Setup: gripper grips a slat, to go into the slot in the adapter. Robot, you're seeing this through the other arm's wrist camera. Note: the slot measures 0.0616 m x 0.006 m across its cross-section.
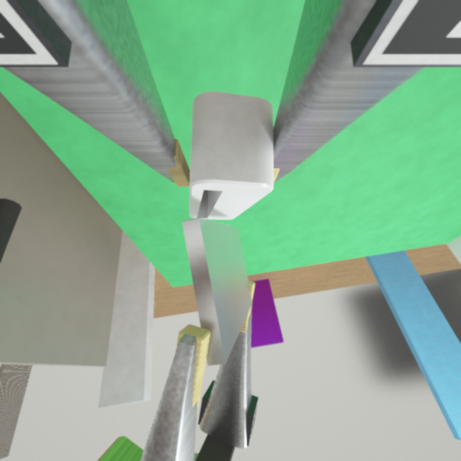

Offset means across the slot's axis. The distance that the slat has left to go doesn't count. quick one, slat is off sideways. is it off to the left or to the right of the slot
to the right

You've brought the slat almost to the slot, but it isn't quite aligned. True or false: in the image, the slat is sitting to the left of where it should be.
False

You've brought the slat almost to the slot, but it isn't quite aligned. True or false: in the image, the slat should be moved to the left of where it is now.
True

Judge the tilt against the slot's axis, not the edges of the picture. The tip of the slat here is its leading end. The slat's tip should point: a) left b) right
b

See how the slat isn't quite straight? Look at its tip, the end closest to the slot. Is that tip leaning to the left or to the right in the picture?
Left
